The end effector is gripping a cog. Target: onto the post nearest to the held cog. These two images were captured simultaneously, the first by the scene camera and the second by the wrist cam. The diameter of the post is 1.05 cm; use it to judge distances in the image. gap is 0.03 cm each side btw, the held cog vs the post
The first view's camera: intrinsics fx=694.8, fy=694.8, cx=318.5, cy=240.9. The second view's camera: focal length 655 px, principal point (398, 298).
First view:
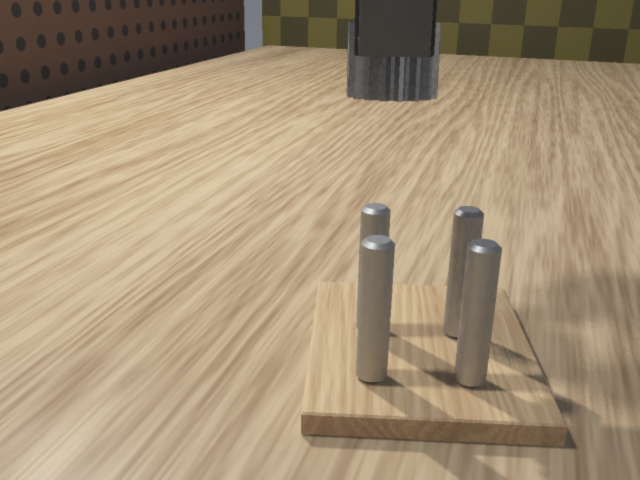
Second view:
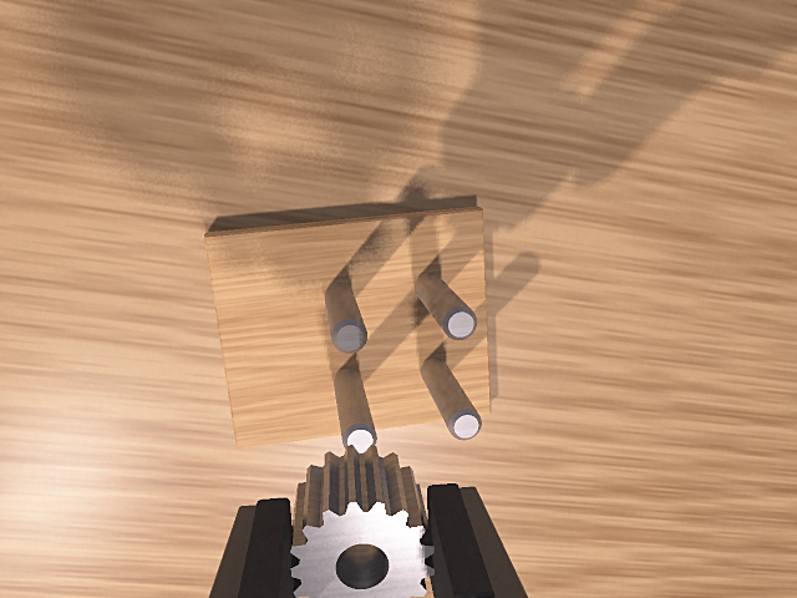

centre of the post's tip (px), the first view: (376, 206)
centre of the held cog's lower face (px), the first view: (391, 96)
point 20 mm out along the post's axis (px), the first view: (378, 150)
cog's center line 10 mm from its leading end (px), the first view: (392, 66)
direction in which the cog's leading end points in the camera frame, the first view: [-0.01, 0.95, 0.30]
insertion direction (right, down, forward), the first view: [-0.02, 0.93, 0.36]
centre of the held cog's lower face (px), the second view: (358, 501)
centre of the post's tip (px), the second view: (360, 441)
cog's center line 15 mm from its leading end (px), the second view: (360, 539)
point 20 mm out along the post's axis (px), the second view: (367, 475)
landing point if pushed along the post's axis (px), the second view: (346, 432)
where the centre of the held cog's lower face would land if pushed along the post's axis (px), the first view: (385, 203)
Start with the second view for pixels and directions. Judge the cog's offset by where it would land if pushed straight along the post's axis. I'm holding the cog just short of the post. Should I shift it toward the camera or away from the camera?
I should shift it away from the camera.
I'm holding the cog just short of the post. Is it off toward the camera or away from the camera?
It's off toward the camera.
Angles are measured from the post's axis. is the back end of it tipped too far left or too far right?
left
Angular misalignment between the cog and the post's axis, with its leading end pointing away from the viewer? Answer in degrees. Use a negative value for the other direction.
0
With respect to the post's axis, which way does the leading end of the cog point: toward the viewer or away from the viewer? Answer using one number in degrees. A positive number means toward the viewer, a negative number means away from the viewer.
0
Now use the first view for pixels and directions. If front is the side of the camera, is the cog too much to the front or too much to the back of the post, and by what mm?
Too much to the back, 3.9 mm.
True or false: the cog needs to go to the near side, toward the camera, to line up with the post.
True
